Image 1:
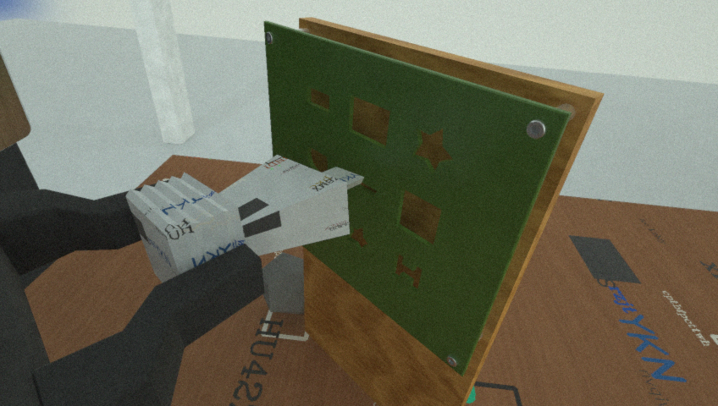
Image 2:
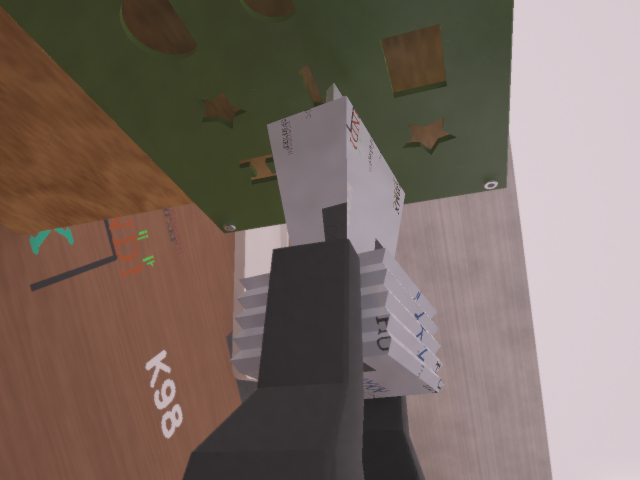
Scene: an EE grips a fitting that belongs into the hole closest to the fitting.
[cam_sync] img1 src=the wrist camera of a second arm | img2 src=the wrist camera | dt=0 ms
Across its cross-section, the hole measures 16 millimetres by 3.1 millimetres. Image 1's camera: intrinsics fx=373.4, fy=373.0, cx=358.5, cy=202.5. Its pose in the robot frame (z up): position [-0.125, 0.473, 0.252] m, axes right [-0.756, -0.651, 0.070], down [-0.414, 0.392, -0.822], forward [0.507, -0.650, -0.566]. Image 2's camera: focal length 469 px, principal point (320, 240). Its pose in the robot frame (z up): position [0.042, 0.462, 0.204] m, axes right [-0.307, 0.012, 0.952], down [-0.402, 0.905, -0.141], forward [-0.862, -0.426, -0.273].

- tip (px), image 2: (341, 104)
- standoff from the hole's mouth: 7.5 mm
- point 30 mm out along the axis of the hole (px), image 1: (301, 214)
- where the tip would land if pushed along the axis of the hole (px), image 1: (364, 168)
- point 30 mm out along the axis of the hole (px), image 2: (309, 180)
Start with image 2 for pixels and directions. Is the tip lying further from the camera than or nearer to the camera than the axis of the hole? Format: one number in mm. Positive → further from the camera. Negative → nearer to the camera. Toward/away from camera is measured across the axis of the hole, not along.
-2.0
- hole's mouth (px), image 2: (311, 89)
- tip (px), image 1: (350, 174)
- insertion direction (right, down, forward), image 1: [0.71, -0.36, 0.61]
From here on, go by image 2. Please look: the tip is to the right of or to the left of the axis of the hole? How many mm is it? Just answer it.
7.8 mm right
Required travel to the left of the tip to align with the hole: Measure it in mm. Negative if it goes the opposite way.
7.8
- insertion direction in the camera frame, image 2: [0.01, -0.87, 0.49]
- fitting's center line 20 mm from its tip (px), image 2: (342, 167)
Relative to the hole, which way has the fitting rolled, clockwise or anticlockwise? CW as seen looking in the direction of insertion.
anticlockwise
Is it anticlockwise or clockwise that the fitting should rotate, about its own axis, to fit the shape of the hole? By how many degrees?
9 degrees clockwise
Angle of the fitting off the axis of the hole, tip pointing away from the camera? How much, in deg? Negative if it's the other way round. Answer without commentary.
0
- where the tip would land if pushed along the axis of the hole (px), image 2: (341, 83)
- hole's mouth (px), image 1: (362, 185)
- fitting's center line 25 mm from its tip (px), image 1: (296, 198)
